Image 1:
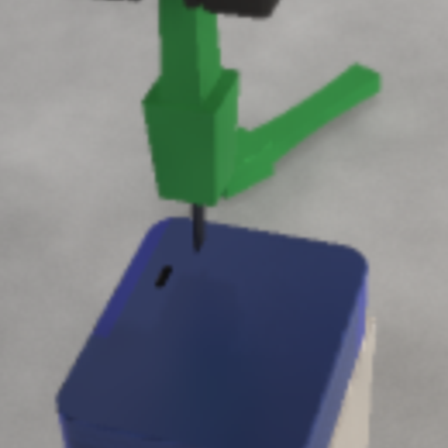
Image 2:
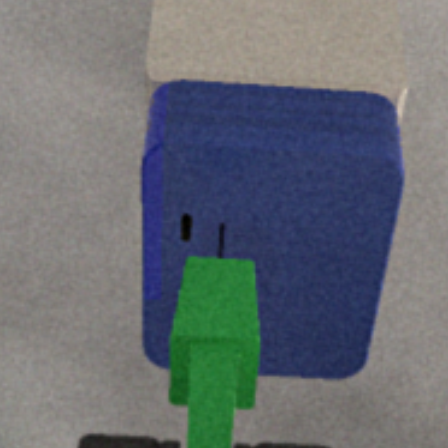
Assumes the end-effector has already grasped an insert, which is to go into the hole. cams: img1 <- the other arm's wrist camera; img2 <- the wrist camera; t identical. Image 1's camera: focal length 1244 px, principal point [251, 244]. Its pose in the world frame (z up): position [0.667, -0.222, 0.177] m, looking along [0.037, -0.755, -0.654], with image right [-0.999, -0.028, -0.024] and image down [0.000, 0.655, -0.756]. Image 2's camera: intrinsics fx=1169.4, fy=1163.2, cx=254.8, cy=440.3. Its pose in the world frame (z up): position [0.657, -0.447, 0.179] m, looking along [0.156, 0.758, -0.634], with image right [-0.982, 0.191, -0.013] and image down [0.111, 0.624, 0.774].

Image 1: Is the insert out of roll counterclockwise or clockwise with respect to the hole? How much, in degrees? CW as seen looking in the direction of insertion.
0°
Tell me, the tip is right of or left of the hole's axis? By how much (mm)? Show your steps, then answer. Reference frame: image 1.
Tip at [200, 245], hole at [163, 276]
Gap along the axis ≈ 4.3 mm
Pushed straight in, it lands at [201, 268]
Its miss has a component of 38.5 px right
Scale that way ≈ 7.1 px/mm
Offset = 38.5 / 7.1 = 5.4 mm
So: right, 5.4 mm
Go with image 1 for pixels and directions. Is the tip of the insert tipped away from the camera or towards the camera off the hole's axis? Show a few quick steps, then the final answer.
Tip at [200, 245]
30 mm back along its center line: [189, 54]
If it were straight, that would be at [187, 61]
The difference has a component of 7.1 px away from the camera
At about 4.35 px/mm, that's 7.1 / 4.35 = 1.6 mm
Its tail end leans asin(1.6 / 30) = 3° that way, so its tip points towards the camera
So: towards
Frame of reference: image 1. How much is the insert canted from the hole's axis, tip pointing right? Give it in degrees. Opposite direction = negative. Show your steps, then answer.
Tip at [200, 245]
30 mm back along its center line: [189, 54]
If it were straight, that would be at [187, 61]
The difference has a component of 3.1 px right
At about 8.07 px/mm, that's 3.1 / 8.07 = 0.4 mm
Its tail end leans asin(0.4 / 30) = 1° that way, so its tip points left
So: -1
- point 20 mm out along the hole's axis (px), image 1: [152, 162]
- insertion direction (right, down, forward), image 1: [0.02, 0.76, 0.65]
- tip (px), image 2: [221, 234]
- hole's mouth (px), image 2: [186, 227]
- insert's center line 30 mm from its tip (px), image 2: [211, 402]
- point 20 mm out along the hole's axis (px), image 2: [178, 336]
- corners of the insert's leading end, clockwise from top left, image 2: [220, 221], [224, 222], [223, 246], [218, 245]
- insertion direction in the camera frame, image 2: [0.01, -0.77, 0.63]
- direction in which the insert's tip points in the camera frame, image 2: [0.02, -0.74, 0.68]
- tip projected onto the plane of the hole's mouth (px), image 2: [222, 212]
